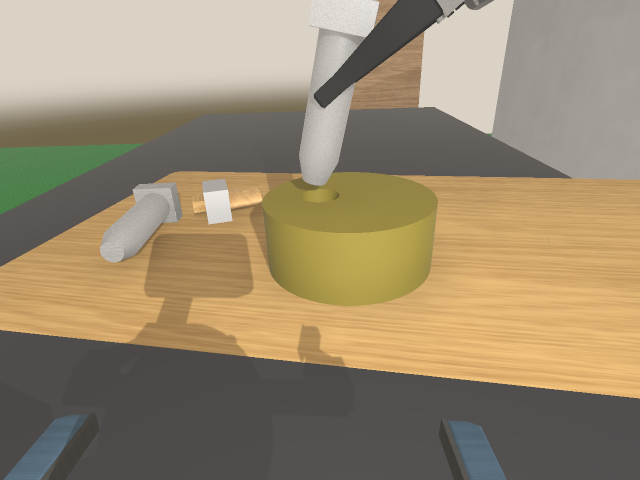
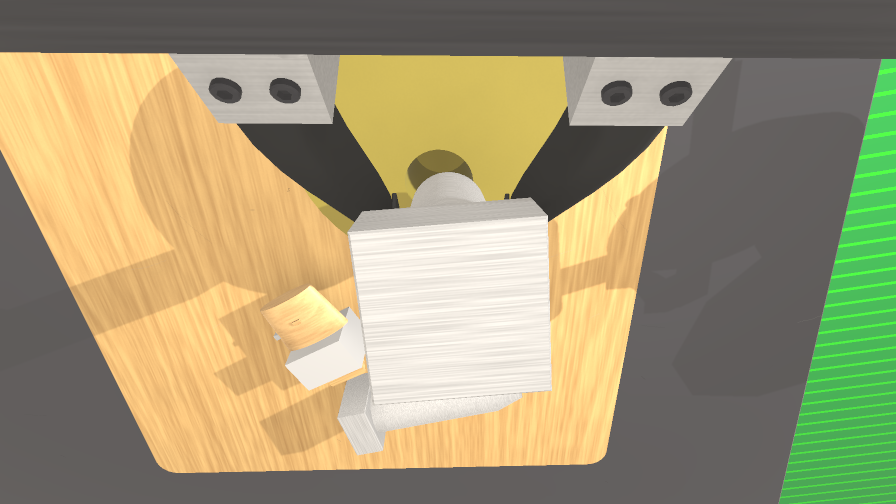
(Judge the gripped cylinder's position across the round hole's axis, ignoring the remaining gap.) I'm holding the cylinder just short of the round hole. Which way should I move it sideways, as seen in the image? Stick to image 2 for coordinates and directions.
Left.

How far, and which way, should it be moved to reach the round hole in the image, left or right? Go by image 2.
4.2 mm left

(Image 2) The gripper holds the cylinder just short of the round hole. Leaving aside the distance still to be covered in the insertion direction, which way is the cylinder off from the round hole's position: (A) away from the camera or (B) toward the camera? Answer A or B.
A

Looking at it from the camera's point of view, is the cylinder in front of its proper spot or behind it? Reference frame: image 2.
behind

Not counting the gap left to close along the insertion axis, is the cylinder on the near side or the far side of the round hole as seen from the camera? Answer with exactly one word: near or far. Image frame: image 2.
far

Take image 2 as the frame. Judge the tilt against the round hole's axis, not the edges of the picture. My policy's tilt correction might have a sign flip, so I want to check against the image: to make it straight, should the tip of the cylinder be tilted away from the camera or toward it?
The tip should be tilted toward the camera.
